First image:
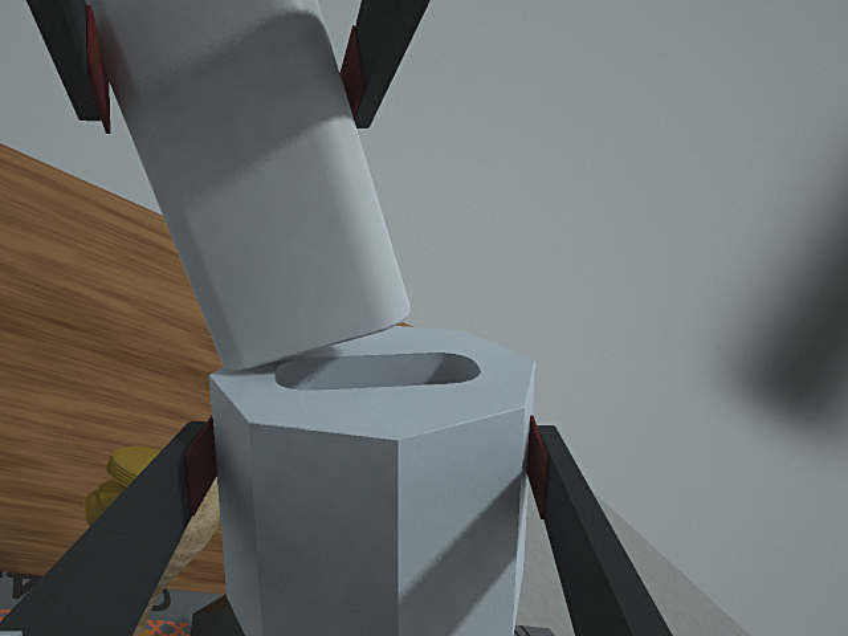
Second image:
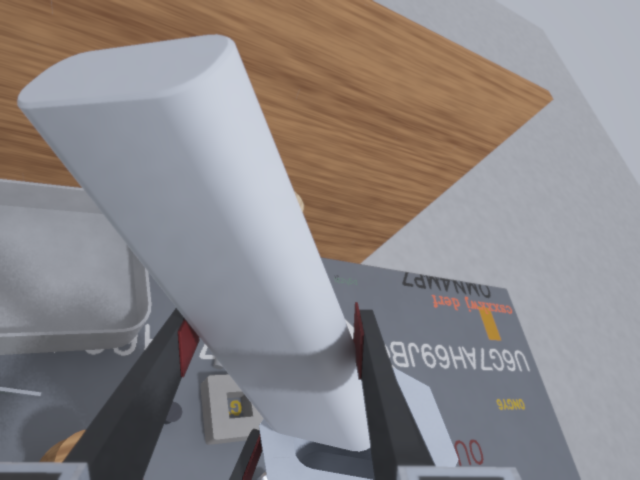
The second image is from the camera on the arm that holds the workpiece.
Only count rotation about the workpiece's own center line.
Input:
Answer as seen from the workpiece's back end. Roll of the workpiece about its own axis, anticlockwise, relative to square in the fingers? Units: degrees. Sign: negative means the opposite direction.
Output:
-19
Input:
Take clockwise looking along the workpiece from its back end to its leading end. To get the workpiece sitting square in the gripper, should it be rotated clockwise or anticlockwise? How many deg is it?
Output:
anticlockwise, 19°
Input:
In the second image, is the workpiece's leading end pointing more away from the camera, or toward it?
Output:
away
